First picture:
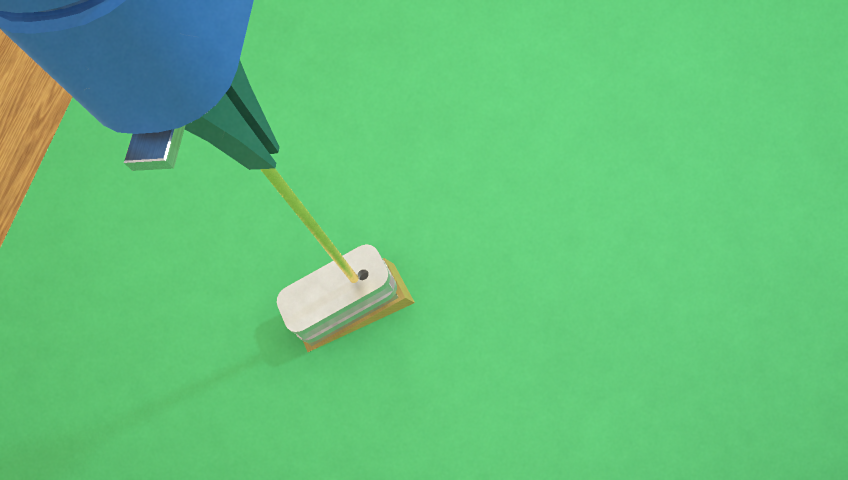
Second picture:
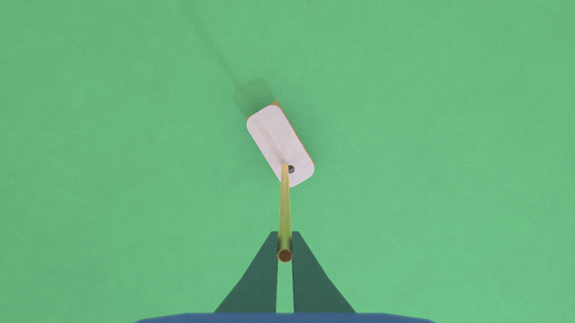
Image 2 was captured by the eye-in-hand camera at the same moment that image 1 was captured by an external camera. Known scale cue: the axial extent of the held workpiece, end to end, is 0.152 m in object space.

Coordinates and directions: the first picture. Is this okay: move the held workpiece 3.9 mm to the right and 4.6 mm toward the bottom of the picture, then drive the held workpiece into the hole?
Not yet. That move goes the wrong way. Move the held workpiece 3.9 mm to the right and 4.6 mm toward the top of the picture. Then push it straight in.
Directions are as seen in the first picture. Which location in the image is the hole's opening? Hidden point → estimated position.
[362, 274]
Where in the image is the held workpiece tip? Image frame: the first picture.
[354, 278]
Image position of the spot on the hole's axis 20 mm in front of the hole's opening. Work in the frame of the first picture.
[353, 261]
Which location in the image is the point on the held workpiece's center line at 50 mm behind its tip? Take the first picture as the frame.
[327, 244]
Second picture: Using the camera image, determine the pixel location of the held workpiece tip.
[284, 166]
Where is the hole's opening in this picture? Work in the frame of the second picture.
[290, 169]
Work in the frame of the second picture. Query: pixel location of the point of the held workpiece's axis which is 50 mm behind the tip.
[284, 182]
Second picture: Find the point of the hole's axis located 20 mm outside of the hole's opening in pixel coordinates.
[290, 174]
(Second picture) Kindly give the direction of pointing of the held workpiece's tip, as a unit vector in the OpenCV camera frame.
[0.00, -0.19, 0.98]
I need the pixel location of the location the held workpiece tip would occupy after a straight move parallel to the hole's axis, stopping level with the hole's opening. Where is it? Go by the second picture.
[284, 165]
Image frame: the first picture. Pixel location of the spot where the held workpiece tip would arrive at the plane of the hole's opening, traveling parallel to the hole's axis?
[356, 282]
